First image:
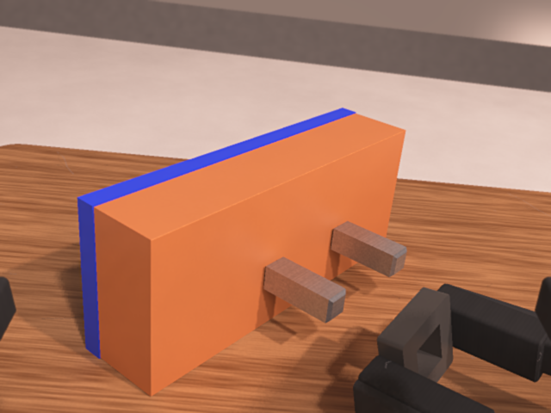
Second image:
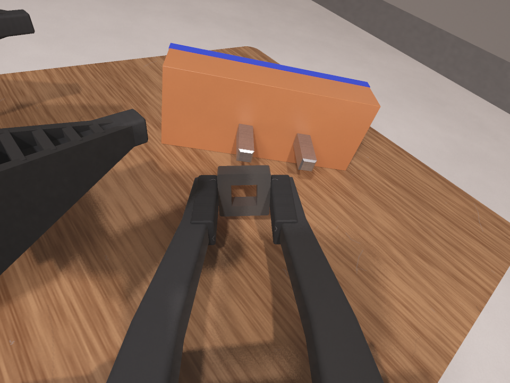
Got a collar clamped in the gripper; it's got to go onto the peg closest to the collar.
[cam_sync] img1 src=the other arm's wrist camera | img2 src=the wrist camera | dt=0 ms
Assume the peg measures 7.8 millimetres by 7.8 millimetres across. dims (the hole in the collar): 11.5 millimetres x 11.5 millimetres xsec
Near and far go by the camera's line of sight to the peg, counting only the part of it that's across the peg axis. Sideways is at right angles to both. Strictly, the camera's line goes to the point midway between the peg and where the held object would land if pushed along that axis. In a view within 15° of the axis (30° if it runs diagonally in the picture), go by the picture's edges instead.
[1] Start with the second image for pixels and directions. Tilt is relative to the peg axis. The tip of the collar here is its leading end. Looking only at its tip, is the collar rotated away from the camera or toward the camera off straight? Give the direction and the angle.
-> Away from the camera, 10°
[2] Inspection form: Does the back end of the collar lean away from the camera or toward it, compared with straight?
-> The back end leans 10° toward the camera.
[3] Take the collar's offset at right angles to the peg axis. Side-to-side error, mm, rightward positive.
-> -0.8 mm
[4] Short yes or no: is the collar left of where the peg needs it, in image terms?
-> Yes
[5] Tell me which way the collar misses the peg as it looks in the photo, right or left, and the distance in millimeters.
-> Left, 0.8 millimeters
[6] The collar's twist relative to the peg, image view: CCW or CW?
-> CCW
